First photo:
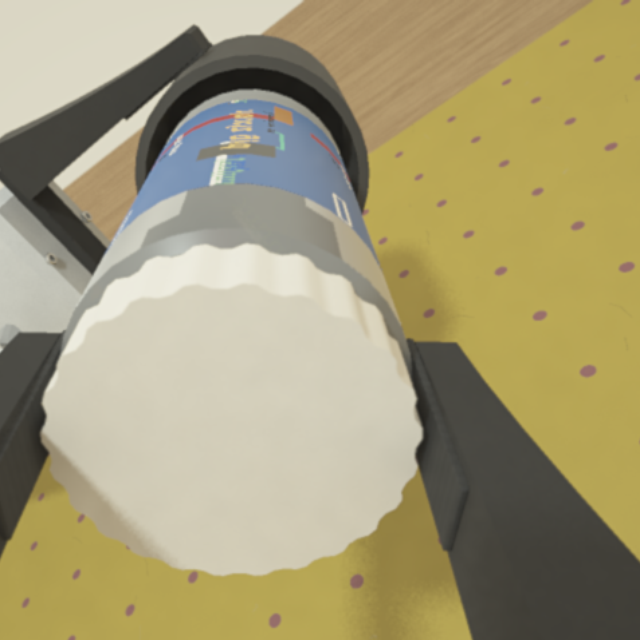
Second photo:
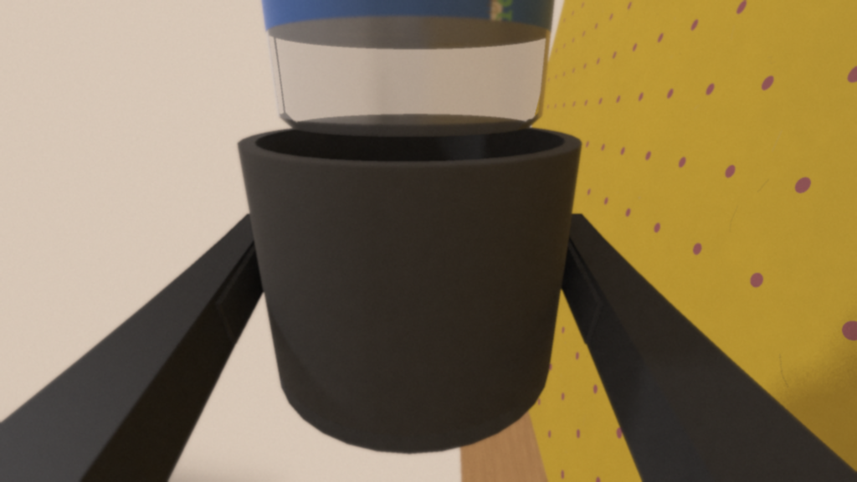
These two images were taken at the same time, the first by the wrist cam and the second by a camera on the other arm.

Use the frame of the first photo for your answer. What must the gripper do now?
It's lined up and straight, so slide it straight in.
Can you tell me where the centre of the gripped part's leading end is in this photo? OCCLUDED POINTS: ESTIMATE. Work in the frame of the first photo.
x=251, y=188
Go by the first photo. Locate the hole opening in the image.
x=252, y=185
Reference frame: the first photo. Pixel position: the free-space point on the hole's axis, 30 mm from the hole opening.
x=249, y=219
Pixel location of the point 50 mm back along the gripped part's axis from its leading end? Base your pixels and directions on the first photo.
x=246, y=253
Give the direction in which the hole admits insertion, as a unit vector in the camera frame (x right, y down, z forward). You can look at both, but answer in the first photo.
[0.01, -0.57, 0.82]
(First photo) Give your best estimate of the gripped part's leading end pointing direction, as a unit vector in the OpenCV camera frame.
[0.01, -0.57, 0.82]
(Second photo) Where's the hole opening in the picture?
x=412, y=135
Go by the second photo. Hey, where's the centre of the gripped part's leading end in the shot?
x=412, y=122
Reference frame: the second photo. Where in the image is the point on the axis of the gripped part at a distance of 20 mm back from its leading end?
x=410, y=18
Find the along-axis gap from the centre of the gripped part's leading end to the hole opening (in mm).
2.8 mm
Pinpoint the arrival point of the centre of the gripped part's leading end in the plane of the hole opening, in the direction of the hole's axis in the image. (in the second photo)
x=412, y=135
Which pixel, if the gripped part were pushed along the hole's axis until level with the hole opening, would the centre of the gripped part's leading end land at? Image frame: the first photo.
x=252, y=185
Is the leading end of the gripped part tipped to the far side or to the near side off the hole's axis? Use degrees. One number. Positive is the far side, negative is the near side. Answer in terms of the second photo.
0.0
